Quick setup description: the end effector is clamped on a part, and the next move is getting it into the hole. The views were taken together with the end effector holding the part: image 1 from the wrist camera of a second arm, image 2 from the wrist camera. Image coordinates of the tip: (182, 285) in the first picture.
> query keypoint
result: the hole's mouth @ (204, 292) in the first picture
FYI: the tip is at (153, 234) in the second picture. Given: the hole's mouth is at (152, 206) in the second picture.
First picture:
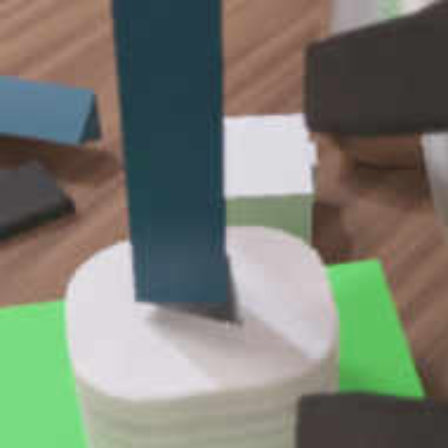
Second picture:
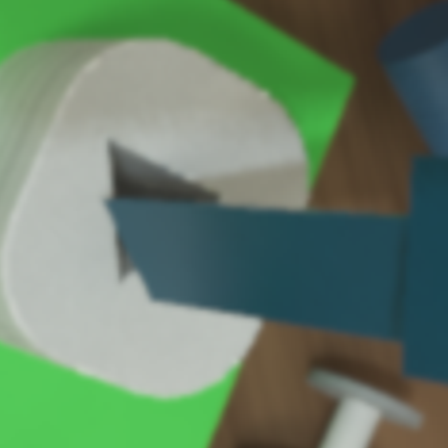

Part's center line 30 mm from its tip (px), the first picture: (172, 79)
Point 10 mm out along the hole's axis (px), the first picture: (198, 231)
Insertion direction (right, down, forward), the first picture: [0.03, 0.74, 0.67]
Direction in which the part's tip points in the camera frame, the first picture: [-0.02, 0.75, 0.66]
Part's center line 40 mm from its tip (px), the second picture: (411, 259)
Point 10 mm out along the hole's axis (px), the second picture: (204, 214)
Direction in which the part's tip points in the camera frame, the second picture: [-0.66, -0.08, 0.75]
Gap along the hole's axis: 2 mm
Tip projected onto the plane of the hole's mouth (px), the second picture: (144, 232)
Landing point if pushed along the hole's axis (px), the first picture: (183, 296)
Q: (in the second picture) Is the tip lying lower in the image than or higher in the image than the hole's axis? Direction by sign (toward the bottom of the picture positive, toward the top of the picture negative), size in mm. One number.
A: 3
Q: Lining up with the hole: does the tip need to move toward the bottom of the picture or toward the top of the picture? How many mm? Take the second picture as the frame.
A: Up, 3 mm
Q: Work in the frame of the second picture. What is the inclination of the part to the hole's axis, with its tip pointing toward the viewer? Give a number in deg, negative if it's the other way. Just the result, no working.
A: 0
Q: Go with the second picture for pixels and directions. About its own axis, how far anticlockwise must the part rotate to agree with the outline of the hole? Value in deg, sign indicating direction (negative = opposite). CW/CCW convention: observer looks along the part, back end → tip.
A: -22
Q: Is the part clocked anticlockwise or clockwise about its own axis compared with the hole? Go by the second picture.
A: Anticlockwise
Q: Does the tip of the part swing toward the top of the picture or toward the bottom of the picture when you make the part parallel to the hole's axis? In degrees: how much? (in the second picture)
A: Up, 2 degrees
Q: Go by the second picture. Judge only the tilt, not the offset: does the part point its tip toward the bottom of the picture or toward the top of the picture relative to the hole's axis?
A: Down
